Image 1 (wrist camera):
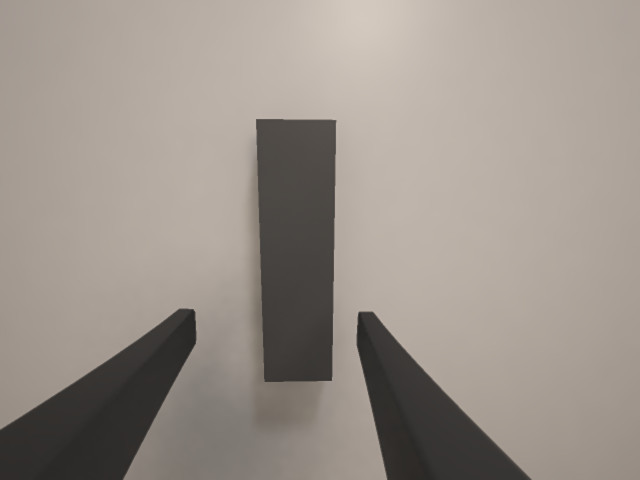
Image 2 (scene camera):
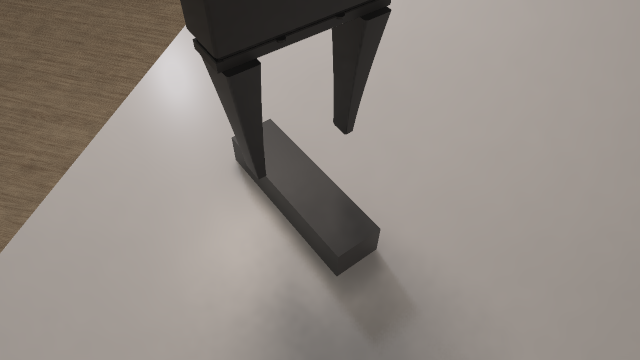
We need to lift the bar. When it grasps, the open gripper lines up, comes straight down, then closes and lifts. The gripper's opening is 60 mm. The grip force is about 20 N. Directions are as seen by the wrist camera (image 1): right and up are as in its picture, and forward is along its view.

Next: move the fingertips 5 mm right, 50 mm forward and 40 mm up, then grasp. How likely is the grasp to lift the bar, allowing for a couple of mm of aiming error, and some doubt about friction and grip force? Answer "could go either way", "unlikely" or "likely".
likely

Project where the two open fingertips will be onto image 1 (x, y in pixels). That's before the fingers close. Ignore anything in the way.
[239, 224] and [356, 226]

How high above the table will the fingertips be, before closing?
15 mm
